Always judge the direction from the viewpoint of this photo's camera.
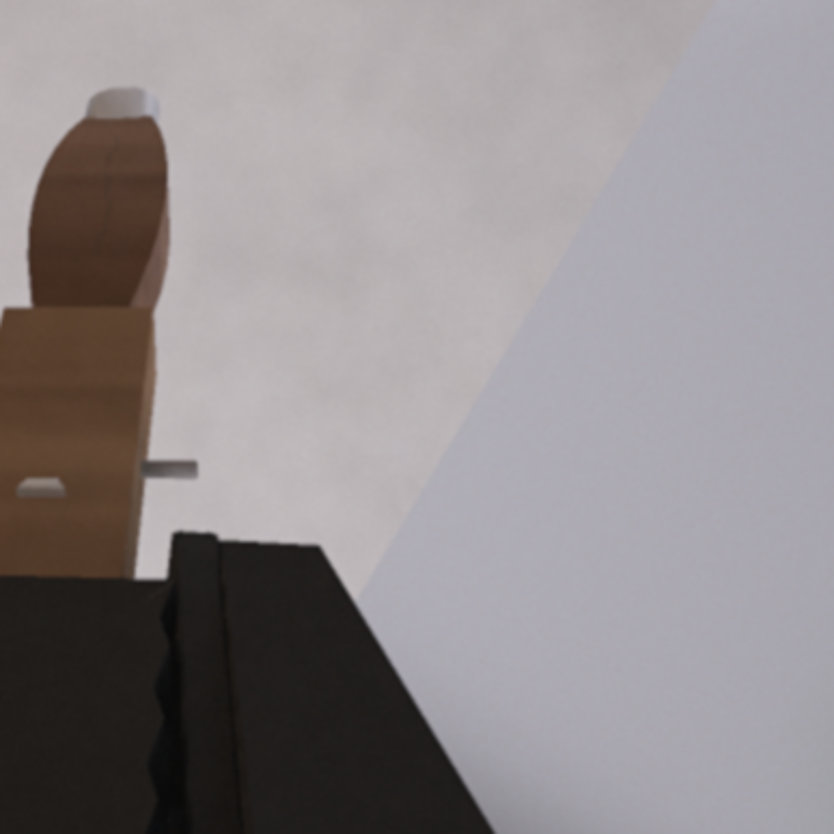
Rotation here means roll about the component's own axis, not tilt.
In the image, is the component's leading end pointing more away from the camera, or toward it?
away
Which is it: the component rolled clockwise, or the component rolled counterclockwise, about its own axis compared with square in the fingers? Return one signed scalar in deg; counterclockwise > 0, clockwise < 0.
6.3
